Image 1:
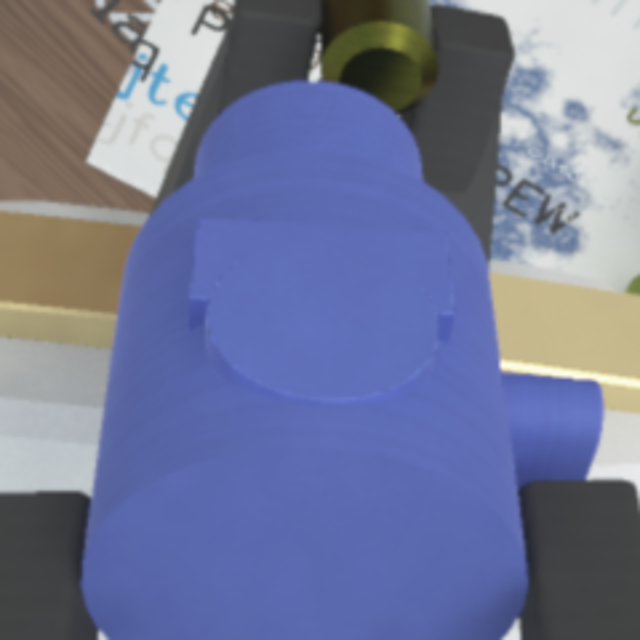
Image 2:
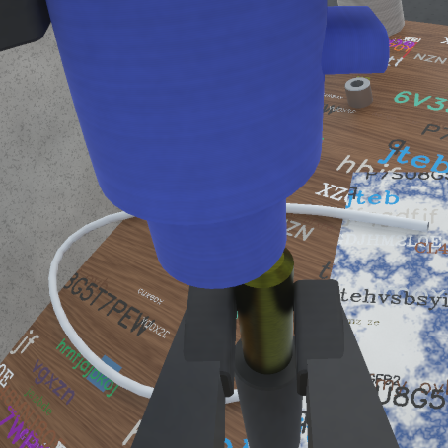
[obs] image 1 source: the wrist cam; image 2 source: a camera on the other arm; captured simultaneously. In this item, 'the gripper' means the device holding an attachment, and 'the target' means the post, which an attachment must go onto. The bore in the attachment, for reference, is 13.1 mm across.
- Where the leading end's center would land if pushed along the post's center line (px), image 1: (308, 110)
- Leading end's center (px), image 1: (308, 173)
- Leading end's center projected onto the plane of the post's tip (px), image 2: (226, 278)

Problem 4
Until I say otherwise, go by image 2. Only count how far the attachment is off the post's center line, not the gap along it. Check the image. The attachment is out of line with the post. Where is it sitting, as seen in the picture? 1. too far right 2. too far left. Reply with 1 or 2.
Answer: 2

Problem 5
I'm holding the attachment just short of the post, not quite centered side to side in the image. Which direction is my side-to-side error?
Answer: Leftward.
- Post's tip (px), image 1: (380, 81)
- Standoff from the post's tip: 11 mm

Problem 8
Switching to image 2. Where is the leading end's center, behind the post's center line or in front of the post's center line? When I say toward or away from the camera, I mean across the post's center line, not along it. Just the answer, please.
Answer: In front

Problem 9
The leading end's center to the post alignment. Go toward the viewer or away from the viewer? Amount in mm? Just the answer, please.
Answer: 4 mm away
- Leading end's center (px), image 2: (220, 238)
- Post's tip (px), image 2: (262, 256)

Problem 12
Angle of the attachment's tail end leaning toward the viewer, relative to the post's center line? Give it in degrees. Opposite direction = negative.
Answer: -2

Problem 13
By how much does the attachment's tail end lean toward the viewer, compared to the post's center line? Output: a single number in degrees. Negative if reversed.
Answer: -2
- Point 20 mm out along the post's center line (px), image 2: (257, 177)
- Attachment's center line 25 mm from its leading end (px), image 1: (306, 343)
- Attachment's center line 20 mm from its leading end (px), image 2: (206, 142)
